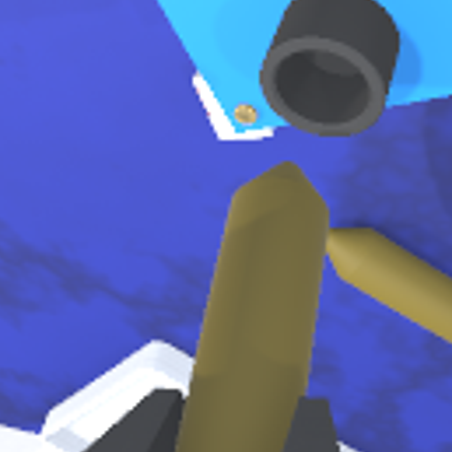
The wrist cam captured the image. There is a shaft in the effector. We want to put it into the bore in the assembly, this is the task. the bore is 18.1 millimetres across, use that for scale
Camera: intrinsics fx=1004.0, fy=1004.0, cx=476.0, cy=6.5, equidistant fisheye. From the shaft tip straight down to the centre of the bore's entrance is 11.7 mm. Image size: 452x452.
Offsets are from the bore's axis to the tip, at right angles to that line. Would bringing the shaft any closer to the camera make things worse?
No
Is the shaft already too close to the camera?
No
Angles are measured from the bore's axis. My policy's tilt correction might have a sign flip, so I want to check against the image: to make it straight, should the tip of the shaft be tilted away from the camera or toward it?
The tip should be tilted toward the camera.
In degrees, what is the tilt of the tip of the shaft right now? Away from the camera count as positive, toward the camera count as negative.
+2°
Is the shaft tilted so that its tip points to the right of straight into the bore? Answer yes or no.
no
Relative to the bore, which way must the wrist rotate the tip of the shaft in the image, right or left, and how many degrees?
Right, 5 degrees
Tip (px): (288, 170)
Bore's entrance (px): (321, 90)
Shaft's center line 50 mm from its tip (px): (246, 400)
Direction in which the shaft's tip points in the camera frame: [0.00, -0.58, 0.81]
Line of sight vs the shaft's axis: 46°
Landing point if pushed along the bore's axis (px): (303, 127)
